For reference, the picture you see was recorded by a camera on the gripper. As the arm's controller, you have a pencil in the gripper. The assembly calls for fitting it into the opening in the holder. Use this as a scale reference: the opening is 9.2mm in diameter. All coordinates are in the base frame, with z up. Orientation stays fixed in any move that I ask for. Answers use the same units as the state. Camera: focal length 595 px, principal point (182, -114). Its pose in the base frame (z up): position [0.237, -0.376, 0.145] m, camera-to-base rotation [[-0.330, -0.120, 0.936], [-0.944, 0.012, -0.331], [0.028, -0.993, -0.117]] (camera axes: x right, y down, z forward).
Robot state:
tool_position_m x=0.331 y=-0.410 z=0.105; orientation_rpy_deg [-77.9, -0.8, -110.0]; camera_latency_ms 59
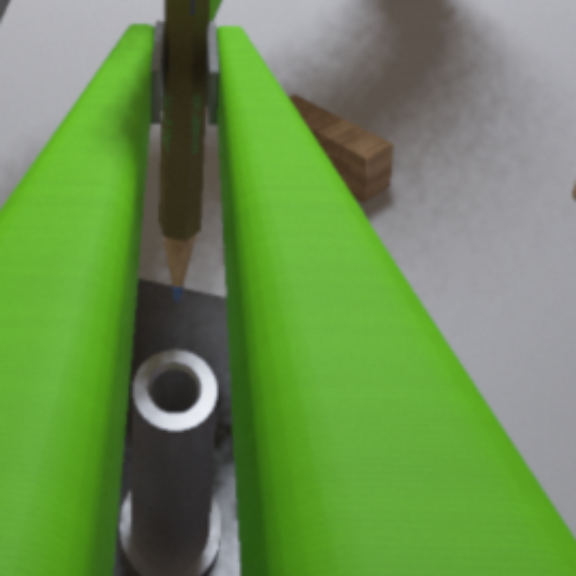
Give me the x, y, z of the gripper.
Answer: x=0.331 y=-0.410 z=0.105

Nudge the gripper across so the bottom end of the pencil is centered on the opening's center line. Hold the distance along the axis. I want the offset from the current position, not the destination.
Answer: x=0.003 y=-0.001 z=0.000
